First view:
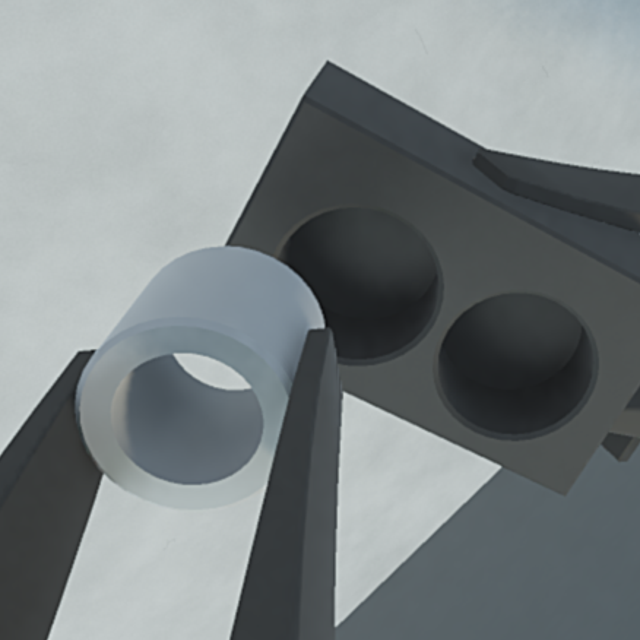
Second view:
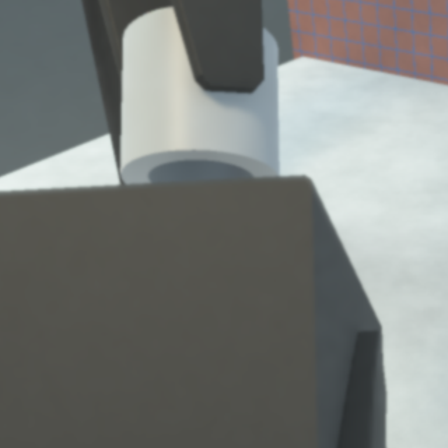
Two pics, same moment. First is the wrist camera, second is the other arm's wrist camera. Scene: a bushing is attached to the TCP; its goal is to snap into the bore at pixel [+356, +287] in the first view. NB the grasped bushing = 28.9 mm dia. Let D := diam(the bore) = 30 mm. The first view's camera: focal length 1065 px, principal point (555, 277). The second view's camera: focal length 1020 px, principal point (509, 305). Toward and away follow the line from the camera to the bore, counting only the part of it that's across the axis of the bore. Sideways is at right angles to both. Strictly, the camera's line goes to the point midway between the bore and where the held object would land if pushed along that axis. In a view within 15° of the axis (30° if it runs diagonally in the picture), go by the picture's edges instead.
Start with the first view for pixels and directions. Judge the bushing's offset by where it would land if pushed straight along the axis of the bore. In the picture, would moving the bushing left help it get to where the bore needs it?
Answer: No
